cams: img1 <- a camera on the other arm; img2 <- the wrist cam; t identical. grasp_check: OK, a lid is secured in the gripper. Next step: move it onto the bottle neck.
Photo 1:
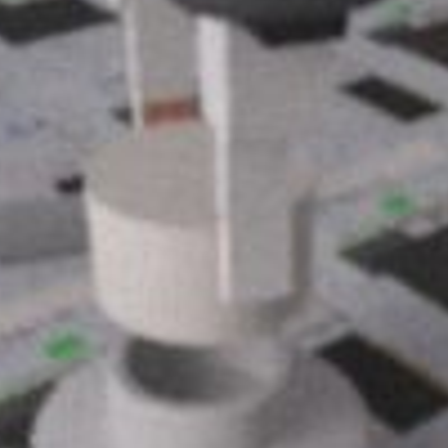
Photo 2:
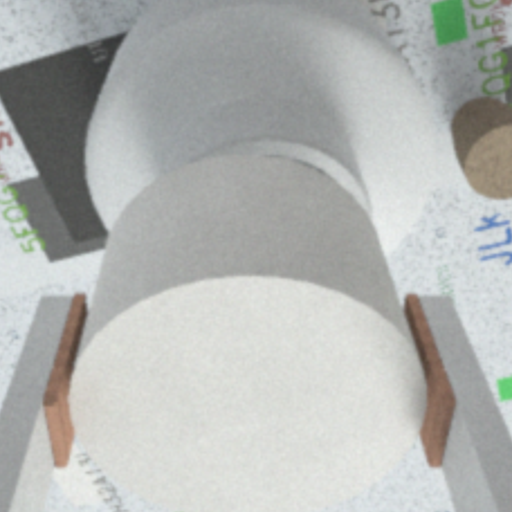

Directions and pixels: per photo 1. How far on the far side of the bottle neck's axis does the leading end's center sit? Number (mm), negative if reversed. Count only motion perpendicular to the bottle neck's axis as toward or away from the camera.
+6.4
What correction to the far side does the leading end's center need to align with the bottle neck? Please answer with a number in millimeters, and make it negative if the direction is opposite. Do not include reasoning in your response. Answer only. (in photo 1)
-6.4
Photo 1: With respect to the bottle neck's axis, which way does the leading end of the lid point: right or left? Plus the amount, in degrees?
0.0°
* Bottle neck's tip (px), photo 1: x=200, y=355
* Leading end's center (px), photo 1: x=205, y=282
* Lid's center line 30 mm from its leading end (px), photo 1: x=200, y=174
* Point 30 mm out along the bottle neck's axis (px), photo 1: x=196, y=254
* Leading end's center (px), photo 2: x=243, y=272
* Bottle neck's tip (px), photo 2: x=265, y=230
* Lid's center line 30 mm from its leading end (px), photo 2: x=247, y=406
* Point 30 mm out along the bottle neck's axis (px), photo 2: x=274, y=334
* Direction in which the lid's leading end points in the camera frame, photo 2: [0.00, -0.45, 0.89]
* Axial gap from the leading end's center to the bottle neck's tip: 18.0 mm
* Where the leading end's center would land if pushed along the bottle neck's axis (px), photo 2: x=241, y=216
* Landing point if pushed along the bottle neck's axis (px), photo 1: x=207, y=340
